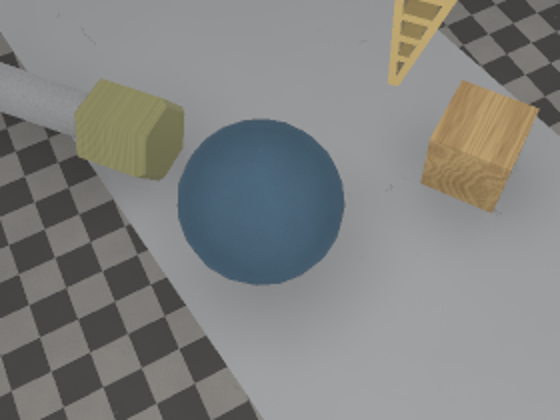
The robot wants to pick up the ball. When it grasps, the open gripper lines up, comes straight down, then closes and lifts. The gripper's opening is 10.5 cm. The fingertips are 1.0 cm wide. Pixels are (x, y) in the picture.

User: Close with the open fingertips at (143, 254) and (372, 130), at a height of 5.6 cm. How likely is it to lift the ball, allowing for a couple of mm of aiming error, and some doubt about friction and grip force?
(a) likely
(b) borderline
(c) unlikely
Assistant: b
